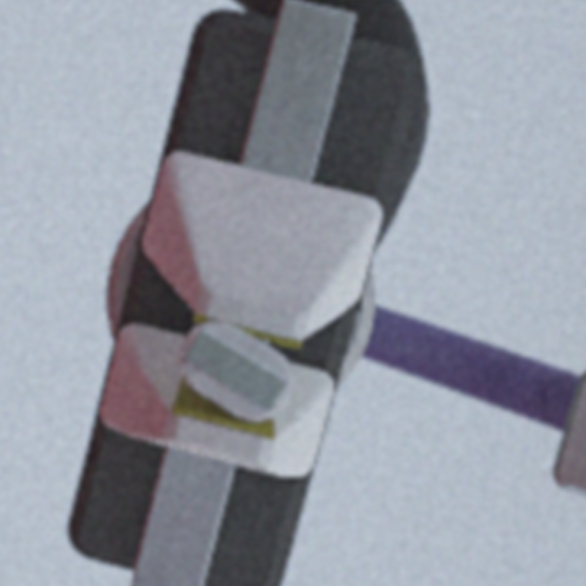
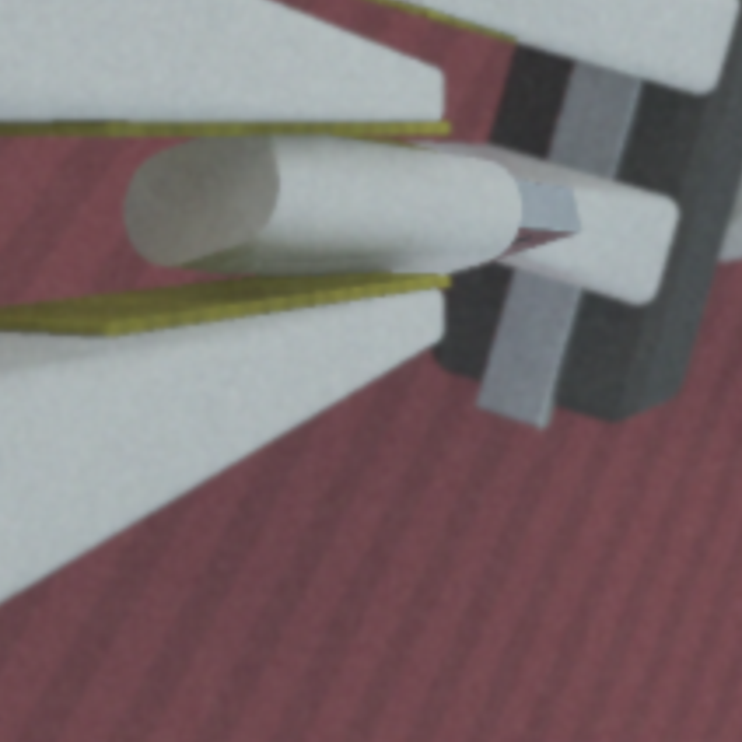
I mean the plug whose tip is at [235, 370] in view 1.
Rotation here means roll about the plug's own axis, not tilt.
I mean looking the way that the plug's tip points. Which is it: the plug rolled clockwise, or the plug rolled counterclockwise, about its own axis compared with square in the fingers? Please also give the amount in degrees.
17.1° counterclockwise
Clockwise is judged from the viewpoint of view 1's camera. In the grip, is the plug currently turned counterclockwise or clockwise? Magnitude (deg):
17.1° clockwise
